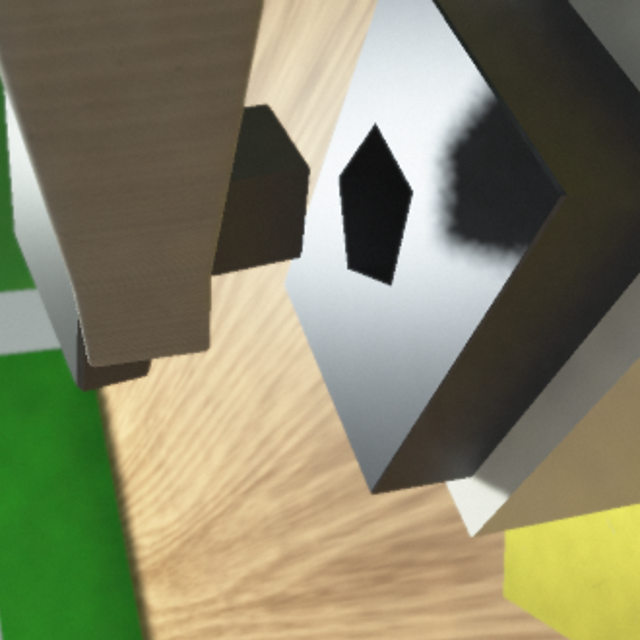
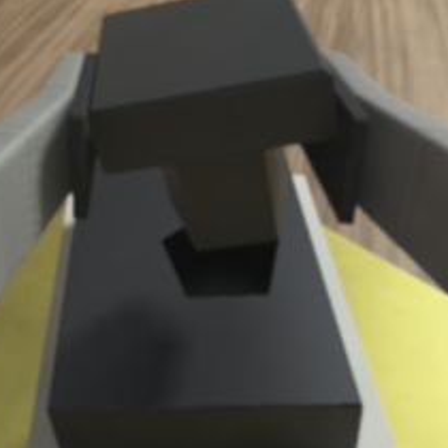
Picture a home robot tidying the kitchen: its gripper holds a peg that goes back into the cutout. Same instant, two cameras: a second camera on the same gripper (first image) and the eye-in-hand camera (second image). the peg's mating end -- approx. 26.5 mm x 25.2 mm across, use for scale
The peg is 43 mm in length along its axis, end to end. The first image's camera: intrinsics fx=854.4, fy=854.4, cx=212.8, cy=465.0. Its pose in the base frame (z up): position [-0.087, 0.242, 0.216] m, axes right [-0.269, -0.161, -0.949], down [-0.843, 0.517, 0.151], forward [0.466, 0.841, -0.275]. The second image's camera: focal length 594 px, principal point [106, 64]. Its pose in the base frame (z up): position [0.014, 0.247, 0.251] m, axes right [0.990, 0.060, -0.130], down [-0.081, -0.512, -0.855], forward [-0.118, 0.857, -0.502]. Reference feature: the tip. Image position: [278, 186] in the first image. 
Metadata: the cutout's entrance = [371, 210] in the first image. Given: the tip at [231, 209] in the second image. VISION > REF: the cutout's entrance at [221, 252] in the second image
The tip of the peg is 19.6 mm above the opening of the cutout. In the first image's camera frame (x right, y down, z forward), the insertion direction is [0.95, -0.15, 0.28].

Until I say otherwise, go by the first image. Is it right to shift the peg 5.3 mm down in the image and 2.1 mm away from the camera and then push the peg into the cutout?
No. Swing the peg's back end 6 degrees up in the image and 4 degrees away from the camera, pivoting on its tip. Then make that move, and slide it straight in.
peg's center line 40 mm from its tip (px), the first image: [61, 226]
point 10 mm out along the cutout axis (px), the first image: [323, 214]
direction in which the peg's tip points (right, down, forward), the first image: [0.91, -0.26, 0.31]
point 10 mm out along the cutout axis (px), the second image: [220, 223]
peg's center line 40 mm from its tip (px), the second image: [198, 52]
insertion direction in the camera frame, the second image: [0.13, 0.85, 0.50]
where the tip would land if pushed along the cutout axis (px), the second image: [233, 270]
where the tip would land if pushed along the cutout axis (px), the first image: [376, 180]
